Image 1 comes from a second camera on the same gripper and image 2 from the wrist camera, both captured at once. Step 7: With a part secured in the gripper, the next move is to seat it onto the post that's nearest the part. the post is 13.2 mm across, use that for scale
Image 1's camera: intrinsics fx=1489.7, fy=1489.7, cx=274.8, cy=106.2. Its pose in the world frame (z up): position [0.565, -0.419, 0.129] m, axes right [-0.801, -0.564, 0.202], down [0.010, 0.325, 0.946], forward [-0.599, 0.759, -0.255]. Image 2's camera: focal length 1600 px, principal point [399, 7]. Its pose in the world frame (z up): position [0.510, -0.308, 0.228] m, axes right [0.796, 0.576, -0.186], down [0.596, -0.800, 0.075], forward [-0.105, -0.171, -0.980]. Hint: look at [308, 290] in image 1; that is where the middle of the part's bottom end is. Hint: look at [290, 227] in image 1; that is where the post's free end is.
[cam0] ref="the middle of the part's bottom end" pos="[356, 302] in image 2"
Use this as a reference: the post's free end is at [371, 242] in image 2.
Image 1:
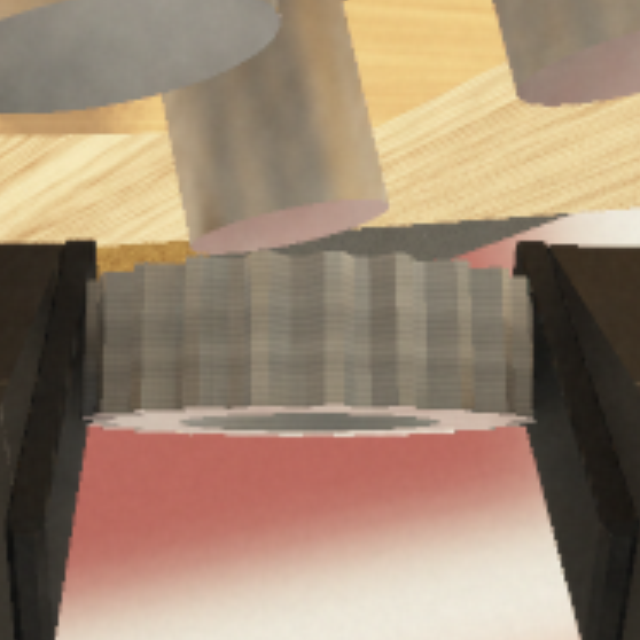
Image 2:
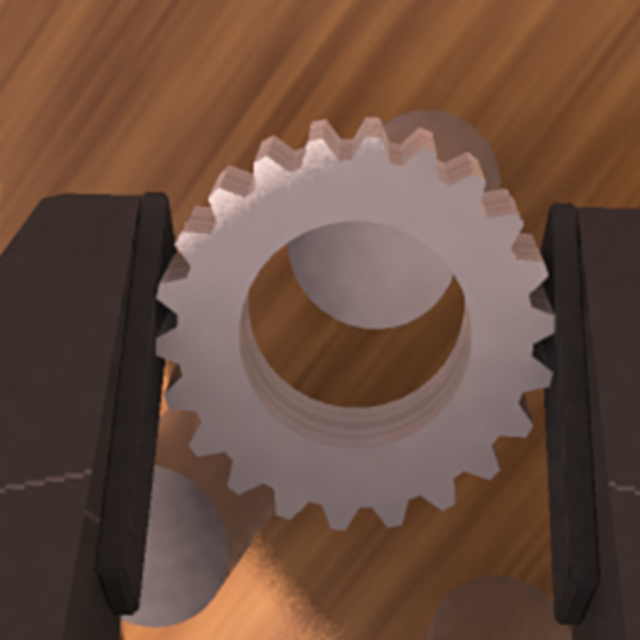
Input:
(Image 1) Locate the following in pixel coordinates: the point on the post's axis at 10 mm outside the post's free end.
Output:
[323, 381]
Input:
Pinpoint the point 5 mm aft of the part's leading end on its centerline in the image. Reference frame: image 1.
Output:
[308, 372]
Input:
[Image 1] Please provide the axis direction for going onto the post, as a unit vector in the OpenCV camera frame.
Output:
[-0.20, -0.95, 0.25]
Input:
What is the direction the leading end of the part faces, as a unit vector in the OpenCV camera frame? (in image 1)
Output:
[0.00, -0.96, 0.27]
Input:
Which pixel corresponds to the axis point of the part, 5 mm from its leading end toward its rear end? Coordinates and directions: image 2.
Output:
[355, 322]
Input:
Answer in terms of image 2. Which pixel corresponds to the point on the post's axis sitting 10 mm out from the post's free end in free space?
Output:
[342, 274]
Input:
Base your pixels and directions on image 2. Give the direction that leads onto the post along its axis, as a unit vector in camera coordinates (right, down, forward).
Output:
[0.19, -0.08, 0.98]
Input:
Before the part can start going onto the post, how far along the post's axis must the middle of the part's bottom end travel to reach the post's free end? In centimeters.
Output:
0.47 cm
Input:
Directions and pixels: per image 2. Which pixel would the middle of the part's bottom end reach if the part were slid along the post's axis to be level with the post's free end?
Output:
[369, 286]
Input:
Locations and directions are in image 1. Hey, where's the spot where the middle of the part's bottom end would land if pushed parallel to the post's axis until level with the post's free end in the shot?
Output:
[292, 217]
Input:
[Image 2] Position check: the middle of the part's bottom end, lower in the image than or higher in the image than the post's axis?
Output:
Lower
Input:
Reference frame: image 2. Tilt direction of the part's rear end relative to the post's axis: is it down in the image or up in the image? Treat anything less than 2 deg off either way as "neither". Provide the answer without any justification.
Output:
neither
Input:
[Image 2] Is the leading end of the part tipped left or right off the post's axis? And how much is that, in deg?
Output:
Left, 12 deg
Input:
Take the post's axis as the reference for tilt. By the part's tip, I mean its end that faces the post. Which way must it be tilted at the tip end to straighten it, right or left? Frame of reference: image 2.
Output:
right
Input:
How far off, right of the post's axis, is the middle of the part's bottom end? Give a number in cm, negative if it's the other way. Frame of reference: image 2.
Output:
-0.02
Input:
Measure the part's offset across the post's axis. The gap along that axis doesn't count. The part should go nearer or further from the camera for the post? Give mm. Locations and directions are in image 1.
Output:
Further, 3.4 mm.
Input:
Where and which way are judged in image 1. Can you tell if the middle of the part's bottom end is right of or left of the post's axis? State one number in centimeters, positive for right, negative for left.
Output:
0.03
